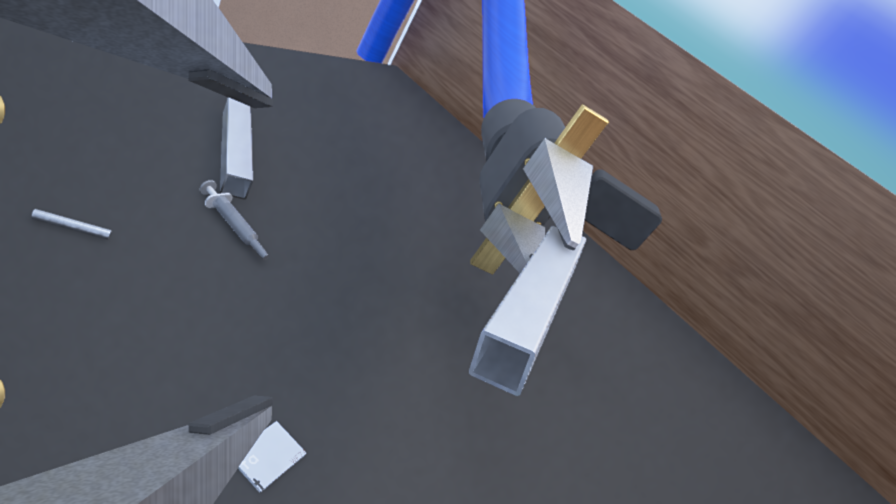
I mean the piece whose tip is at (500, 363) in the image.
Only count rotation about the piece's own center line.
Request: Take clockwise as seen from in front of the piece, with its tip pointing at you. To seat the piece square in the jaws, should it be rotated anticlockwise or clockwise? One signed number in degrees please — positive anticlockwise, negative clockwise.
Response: -18
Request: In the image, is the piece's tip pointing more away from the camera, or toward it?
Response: toward
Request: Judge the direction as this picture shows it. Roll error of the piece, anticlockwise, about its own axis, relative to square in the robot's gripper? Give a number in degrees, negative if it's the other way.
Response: 18
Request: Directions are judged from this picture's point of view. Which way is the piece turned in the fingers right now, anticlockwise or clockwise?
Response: anticlockwise
